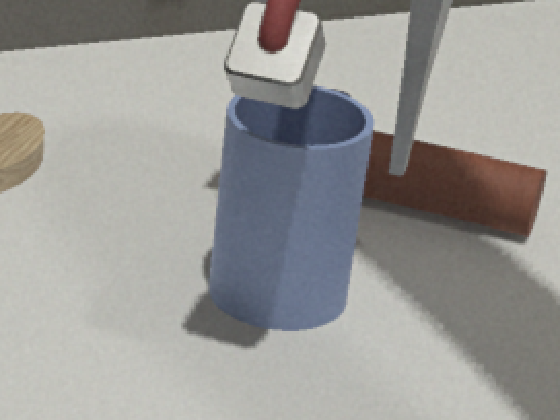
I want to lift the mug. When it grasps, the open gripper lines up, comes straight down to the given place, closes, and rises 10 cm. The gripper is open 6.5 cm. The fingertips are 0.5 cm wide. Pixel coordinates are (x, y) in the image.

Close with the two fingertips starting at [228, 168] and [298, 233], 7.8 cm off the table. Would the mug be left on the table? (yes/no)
yes
